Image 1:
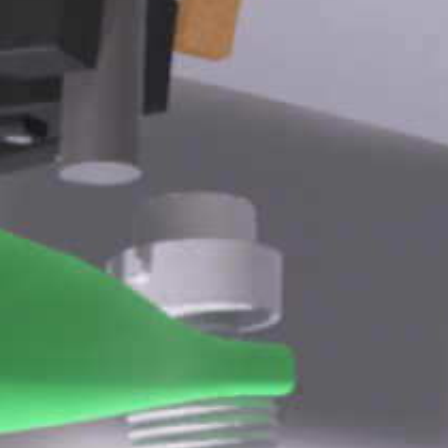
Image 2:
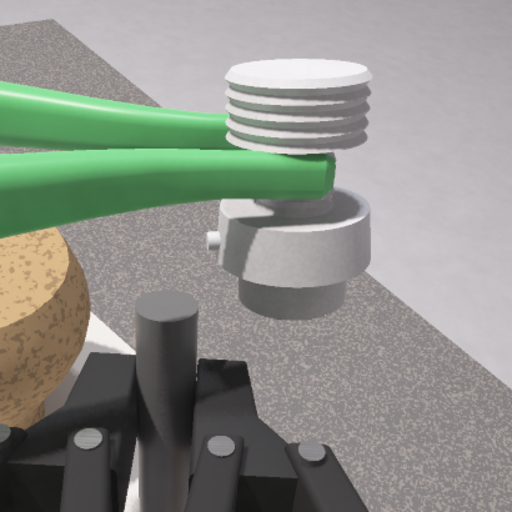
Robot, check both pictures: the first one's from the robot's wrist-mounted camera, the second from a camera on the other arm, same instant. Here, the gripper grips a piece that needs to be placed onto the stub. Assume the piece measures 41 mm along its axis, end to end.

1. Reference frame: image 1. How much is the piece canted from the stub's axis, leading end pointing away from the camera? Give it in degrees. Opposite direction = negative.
4.5
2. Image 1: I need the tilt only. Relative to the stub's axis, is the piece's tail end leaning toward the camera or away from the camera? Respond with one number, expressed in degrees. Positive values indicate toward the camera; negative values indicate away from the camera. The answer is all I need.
4.5
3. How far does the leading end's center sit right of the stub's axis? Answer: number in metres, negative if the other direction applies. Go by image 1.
0.0143
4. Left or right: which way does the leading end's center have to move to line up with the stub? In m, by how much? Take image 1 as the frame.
Left, 0.0143 m
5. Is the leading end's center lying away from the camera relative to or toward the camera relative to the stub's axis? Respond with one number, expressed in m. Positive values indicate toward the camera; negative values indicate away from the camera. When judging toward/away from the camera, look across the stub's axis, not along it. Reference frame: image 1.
-0.0189
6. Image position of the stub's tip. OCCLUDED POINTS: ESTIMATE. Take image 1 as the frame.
[100, 173]
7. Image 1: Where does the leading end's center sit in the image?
[193, 212]
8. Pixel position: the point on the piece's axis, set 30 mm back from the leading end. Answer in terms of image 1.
[201, 396]
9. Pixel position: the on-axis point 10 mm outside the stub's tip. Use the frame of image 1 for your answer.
[99, 243]
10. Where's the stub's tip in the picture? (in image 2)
[166, 305]
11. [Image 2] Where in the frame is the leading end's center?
[291, 295]
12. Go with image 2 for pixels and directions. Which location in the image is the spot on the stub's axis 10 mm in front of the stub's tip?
[167, 256]
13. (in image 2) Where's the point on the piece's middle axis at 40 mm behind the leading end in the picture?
[297, 76]
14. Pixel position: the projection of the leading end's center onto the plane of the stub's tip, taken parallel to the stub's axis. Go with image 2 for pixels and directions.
[290, 302]
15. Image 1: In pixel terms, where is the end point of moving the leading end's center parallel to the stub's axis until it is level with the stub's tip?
[193, 203]
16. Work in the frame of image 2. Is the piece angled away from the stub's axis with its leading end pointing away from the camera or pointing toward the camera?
Toward
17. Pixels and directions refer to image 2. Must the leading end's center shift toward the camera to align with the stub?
Yes
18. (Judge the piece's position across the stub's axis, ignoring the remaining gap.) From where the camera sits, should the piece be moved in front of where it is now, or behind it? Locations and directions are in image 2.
in front
